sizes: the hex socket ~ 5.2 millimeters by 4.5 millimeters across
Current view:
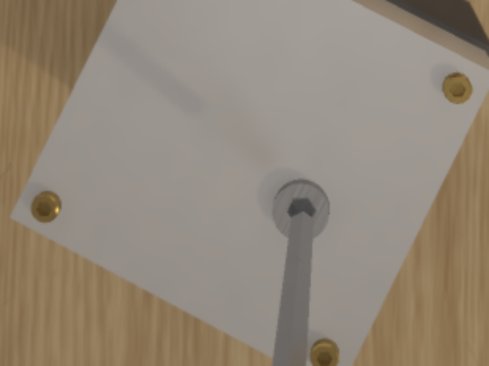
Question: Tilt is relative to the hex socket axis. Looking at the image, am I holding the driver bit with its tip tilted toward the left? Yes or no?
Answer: Yes
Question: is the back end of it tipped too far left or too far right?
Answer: right
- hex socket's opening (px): [300, 212]
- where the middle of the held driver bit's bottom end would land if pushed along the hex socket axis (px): [307, 195]
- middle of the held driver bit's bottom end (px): [302, 224]
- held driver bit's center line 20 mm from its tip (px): [297, 276]
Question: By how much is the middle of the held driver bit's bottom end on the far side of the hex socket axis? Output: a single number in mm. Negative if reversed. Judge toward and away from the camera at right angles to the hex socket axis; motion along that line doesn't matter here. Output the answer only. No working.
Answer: -3
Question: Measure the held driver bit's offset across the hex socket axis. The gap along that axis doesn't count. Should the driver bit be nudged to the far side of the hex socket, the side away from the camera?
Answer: Yes
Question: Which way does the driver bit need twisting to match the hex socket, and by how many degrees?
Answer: Clockwise, 21°
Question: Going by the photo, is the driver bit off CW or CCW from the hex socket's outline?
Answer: It's off 21° CCW.
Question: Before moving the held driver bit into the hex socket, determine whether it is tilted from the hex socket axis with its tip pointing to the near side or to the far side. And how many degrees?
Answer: 7 degrees to the far side
